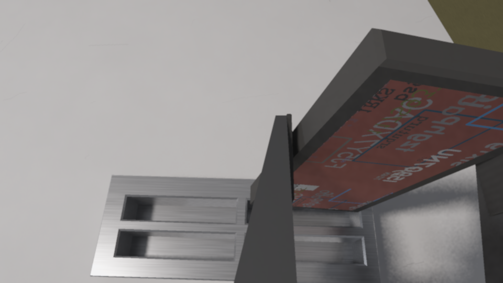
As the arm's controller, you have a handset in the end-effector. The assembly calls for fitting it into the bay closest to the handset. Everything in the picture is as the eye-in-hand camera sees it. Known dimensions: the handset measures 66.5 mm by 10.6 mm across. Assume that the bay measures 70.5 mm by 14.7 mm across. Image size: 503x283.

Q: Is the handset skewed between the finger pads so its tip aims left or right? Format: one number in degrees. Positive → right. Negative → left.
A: -13
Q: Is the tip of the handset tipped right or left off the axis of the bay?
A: left
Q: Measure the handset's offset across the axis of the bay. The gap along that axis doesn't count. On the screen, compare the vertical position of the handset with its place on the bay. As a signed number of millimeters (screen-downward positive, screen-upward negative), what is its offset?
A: -4.9 mm
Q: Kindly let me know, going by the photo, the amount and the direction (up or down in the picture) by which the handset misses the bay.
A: Up, 4.9 mm
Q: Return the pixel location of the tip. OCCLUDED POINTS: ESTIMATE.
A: (304, 200)
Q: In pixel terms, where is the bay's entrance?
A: (303, 212)
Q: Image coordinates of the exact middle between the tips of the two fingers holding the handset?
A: (385, 125)
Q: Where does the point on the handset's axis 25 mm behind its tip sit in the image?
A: (321, 188)
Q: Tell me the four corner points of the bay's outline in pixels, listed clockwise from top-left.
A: (247, 199), (358, 202), (361, 226), (246, 223)
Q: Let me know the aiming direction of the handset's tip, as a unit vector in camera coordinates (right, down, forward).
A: [-0.21, 0.40, 0.89]
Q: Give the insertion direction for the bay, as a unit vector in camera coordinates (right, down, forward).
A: [0.00, 0.41, 0.91]
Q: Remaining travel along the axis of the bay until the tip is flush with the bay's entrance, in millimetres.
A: Hard to tell from nearly end-on: about 7 to 29 mm. A look from the side would settle it.
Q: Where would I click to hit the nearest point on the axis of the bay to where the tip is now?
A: (306, 208)
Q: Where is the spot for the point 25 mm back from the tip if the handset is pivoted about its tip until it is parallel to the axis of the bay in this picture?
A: (311, 188)
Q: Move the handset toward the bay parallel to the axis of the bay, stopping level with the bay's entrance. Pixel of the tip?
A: (301, 205)
